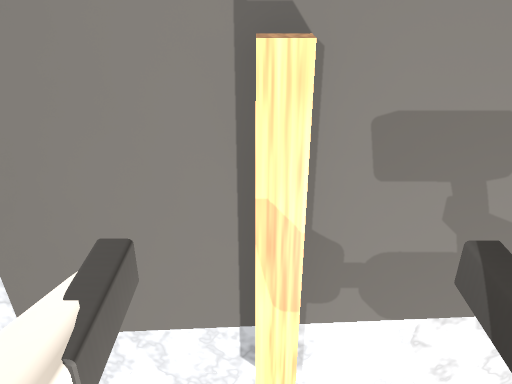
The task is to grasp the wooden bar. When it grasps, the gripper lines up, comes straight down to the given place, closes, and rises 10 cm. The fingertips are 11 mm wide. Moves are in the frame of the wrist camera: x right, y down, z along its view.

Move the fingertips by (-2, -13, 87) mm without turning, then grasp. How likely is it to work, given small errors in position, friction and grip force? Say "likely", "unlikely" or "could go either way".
unlikely

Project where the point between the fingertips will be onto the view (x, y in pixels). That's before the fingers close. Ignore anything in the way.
(275, 202)

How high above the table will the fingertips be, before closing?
26 mm

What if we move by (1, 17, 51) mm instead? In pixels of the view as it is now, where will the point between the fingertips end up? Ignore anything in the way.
(286, 285)

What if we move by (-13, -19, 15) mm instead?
(245, 186)
